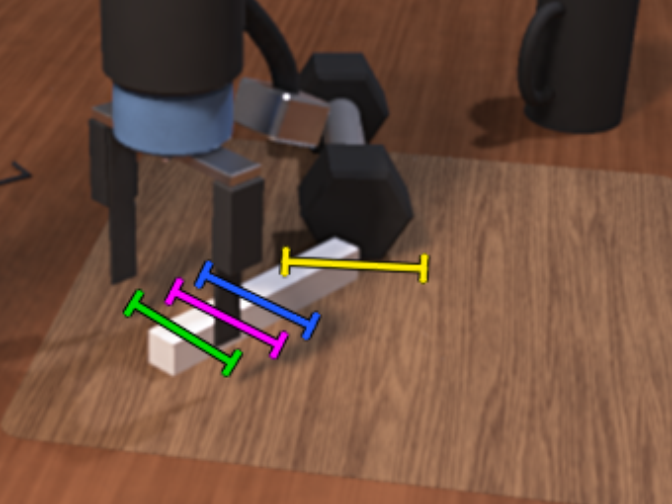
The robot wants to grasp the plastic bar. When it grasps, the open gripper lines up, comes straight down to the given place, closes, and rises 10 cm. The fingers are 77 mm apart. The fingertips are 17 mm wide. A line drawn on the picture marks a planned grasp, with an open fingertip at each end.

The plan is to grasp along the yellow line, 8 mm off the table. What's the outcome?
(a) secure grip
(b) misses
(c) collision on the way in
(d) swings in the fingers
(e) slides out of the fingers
e
